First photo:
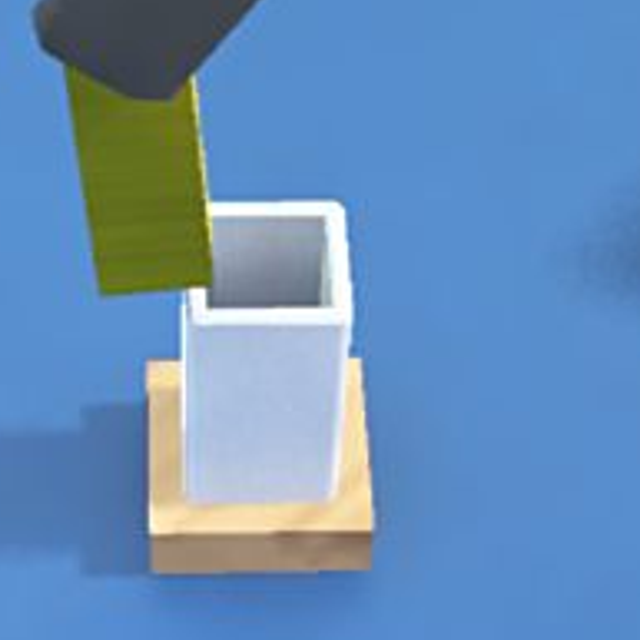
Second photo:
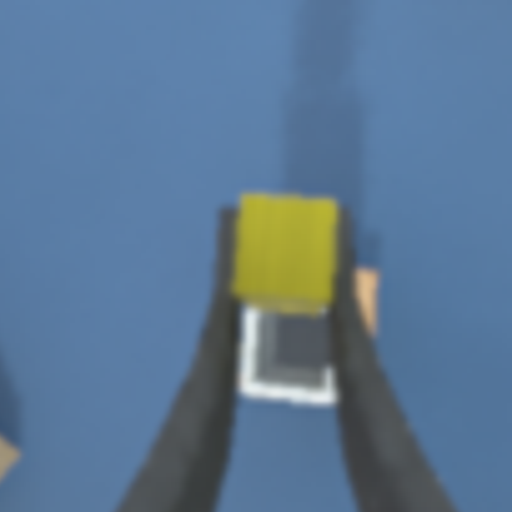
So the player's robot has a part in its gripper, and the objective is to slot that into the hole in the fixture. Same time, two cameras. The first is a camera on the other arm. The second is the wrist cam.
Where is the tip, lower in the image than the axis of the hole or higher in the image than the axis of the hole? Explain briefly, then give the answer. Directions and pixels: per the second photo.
Tip at (285, 276), hole at (291, 346)
Gap along the axis ≈ 2.4 mm
Pushed straight in, it lands at (287, 275)
Its miss has a component of 70.6 px up in the image
Scale that way ≈ 7.01 px/mm
Offset = 70.6 / 7.01 = 10.1 mm
=> Higher
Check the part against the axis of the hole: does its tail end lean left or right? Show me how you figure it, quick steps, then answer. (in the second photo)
Tip at (285, 276)
50 mm back along its center line: (285, 253)
If it were straight, that would be at (228, 293)
The difference has a component of 56.1 px right
At about 8.75 px/mm, that's 56.1 / 8.75 = 6.4 mm
Its tail end leans asin(6.4 / 50) = 7° that way, so its tip points left
=> Right
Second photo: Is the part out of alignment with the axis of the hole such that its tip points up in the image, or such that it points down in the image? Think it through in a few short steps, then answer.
Tip at (285, 276)
50 mm back along its center line: (285, 253)
If it were straight, that would be at (228, 293)
The difference has a component of 40.7 px up in the image
At about 9.39 px/mm, that's 40.7 / 9.39 = 4.3 mm
Its tail end leans asin(4.3 / 50) = 5° that way, so its tip points down in the image
=> Down
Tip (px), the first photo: (155, 254)
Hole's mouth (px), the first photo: (266, 259)
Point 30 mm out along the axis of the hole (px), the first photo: (278, 10)
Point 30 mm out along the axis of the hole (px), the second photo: (262, 368)
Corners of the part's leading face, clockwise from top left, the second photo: (255, 239), (320, 244), (316, 314), (249, 309)
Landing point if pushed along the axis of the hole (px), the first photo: (155, 272)
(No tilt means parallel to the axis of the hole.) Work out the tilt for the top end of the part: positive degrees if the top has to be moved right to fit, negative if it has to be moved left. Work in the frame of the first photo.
+6°
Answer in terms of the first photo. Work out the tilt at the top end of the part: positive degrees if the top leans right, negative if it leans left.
-6°
